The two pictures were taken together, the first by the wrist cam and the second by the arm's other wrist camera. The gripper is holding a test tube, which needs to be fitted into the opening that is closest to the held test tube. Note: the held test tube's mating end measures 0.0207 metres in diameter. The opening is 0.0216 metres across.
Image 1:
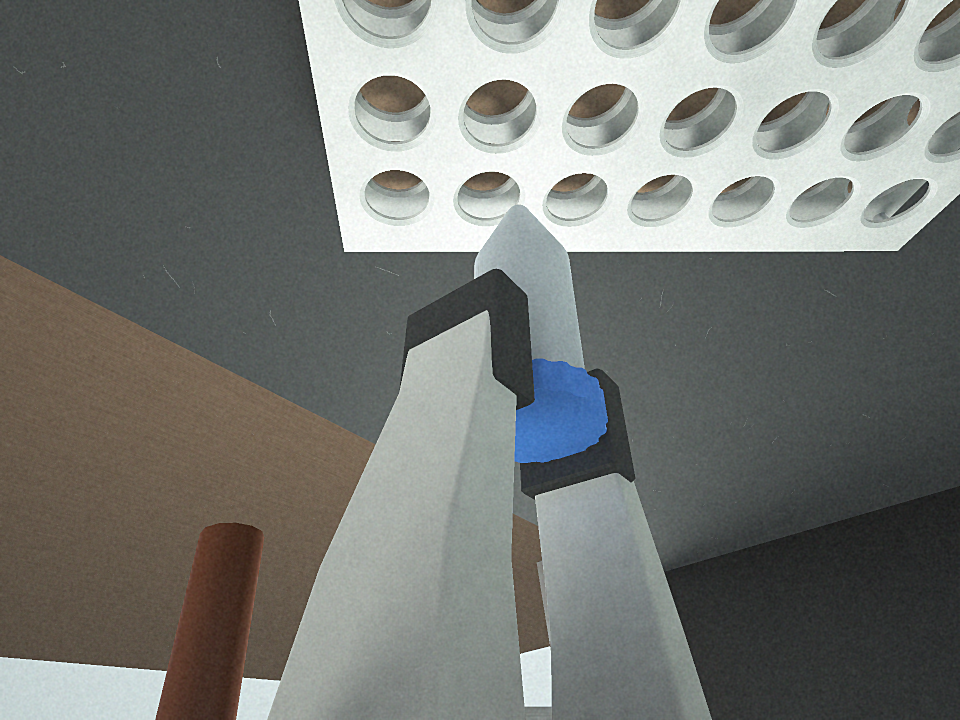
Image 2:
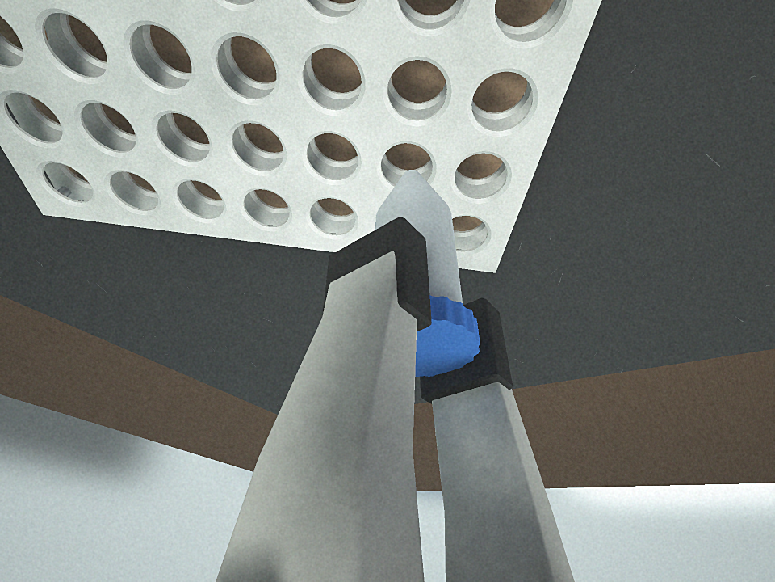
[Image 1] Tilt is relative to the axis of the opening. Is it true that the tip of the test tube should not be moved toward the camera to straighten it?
No
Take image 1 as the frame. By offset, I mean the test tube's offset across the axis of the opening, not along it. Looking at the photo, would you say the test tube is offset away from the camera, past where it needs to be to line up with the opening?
No
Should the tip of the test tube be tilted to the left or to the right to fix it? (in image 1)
The tip should be tilted to the left.
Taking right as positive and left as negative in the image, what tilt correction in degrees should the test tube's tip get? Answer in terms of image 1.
-4°
